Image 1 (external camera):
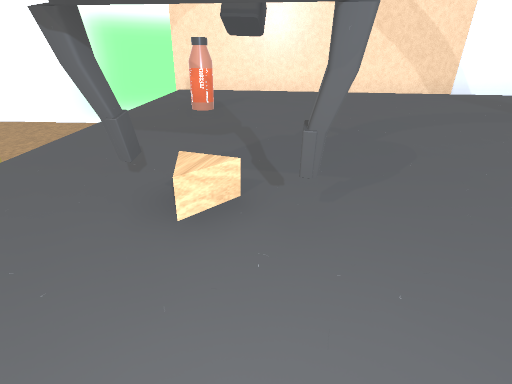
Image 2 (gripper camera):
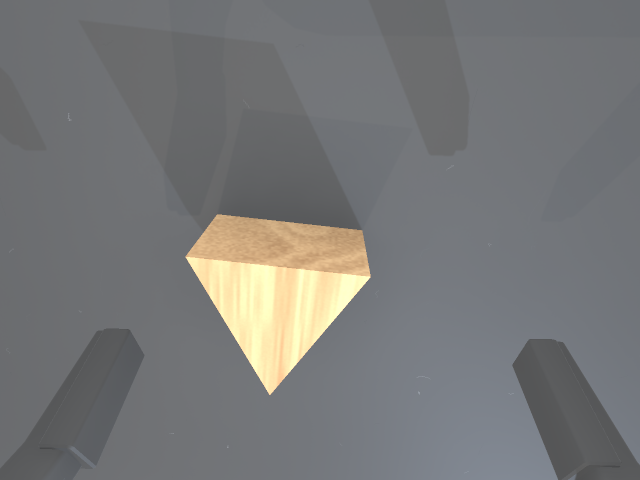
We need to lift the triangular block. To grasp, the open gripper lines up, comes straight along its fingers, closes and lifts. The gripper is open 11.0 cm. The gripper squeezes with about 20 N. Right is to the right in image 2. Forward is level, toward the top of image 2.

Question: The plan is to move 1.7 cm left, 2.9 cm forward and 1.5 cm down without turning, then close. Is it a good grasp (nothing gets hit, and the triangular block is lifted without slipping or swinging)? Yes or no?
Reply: Yes
